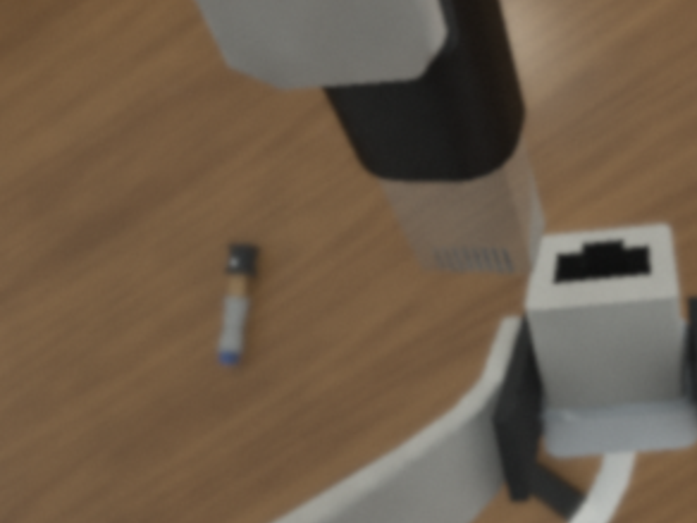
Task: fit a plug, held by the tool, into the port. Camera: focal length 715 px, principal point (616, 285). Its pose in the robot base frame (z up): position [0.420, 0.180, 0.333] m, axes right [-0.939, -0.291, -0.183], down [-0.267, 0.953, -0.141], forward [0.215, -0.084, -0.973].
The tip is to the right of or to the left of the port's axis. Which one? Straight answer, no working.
left
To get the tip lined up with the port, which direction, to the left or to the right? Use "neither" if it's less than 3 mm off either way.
right
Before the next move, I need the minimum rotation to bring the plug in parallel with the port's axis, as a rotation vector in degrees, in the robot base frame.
[17, 8, 3]
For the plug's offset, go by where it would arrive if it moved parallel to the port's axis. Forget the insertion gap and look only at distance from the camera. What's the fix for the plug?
Move it away from the camera.
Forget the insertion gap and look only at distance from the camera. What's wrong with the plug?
Too close to the camera.
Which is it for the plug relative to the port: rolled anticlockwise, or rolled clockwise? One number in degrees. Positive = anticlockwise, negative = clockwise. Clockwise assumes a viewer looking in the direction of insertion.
-8
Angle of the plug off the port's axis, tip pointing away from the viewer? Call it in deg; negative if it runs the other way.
19
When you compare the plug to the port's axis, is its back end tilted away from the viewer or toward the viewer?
toward
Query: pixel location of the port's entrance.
(602, 263)
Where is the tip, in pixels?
(485, 248)
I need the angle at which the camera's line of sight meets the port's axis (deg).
59°
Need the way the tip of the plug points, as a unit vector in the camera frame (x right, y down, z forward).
[0.09, 0.60, 0.79]
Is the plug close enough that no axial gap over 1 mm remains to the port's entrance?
no
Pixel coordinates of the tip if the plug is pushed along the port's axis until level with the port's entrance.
(507, 338)
